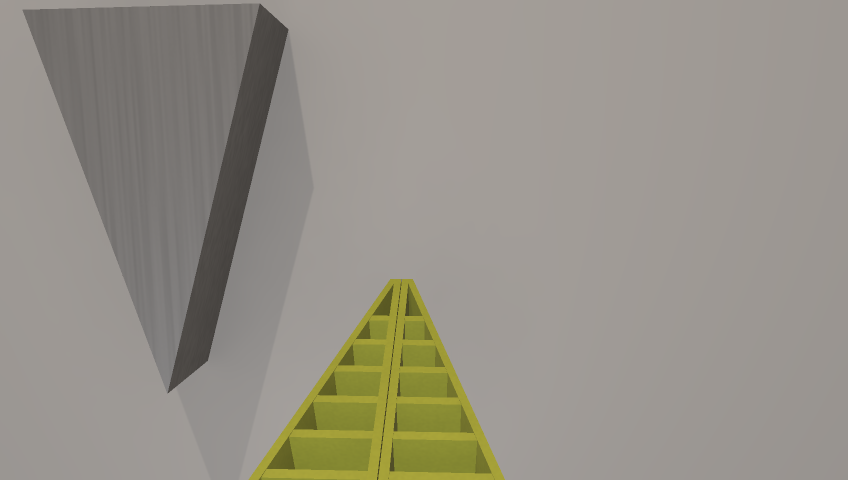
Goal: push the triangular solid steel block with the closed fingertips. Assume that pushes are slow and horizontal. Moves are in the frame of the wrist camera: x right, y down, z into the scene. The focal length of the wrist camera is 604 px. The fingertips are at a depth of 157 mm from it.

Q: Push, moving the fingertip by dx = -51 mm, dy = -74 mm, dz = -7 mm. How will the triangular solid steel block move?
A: It slides, and turns counterclockwise by about 25° (seen from above).

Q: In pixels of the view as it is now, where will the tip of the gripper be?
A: [196, 12]

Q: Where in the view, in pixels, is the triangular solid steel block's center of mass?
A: [174, 144]

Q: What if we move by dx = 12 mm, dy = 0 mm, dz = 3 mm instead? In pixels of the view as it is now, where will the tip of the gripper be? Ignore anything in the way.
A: [448, 304]

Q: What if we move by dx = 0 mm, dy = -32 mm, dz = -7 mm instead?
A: [401, 178]
